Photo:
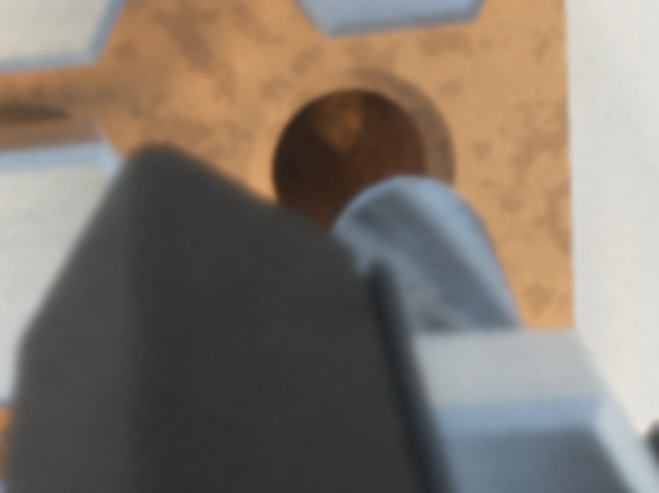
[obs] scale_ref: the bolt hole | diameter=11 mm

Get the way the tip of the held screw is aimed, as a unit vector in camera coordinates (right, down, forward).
[-0.03, -0.46, 0.89]
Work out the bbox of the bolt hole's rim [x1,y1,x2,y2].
[274, 92, 432, 252]
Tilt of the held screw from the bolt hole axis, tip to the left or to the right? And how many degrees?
Right, 6°
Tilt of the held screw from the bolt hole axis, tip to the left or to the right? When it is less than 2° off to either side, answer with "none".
Right
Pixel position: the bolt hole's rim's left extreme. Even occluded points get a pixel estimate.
x=273, y=175
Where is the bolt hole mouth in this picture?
x=353, y=173
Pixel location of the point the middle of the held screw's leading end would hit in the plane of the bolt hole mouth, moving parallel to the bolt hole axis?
x=344, y=182
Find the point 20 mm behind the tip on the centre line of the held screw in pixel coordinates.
x=444, y=371
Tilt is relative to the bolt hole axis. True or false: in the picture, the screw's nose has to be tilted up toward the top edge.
False
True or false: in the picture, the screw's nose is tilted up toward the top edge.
True
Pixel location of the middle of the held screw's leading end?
x=407, y=253
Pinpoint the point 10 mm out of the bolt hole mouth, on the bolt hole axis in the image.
x=382, y=204
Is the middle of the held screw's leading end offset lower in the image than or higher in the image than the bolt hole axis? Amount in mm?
Lower, 0.6 mm
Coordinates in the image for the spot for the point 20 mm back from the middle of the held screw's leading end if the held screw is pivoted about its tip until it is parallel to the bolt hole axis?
x=483, y=339
